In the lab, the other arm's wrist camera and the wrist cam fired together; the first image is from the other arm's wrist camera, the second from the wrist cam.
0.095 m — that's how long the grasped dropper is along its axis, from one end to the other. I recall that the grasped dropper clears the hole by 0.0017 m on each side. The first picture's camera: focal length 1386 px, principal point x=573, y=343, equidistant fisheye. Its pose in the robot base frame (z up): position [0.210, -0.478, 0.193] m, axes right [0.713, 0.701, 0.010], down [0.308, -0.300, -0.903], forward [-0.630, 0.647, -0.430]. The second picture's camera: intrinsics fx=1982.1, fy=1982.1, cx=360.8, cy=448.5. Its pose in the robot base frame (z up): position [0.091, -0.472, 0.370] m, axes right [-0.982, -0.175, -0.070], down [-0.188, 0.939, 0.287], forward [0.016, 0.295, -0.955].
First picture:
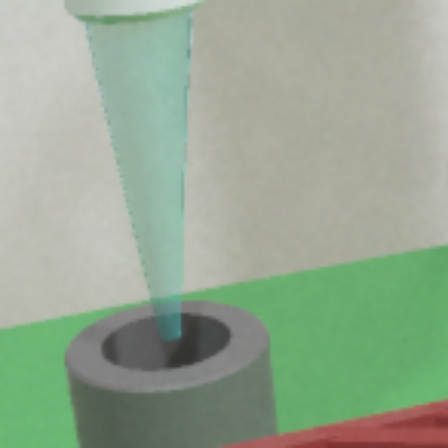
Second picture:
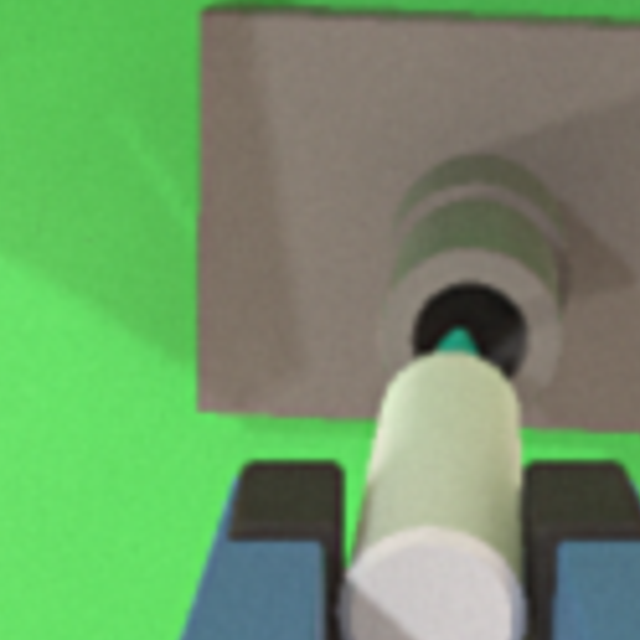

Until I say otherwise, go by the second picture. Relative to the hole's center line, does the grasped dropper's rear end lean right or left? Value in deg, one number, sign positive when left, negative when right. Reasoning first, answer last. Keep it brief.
Leading end at x=458, y=338
50 mm back along its center line: x=447, y=455
If it were straight, that would be at x=446, y=455
The difference has a component of 0.6 px right
At about 9.99 px/mm, that's 0.6 / 9.99 = 0.1 mm
Its rear end leans asin(0.1 / 50) = 0° that way
So: 0
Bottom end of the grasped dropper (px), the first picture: x=170, y=336
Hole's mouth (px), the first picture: x=165, y=340
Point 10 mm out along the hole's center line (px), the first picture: x=155, y=256
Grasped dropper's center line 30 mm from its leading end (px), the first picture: x=142, y=68
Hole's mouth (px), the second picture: x=470, y=339
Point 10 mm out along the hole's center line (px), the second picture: x=468, y=359
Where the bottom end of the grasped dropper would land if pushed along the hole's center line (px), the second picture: x=458, y=336
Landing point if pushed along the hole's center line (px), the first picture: x=171, y=345
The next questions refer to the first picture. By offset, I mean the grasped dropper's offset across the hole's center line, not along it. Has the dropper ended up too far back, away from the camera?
No
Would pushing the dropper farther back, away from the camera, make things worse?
No
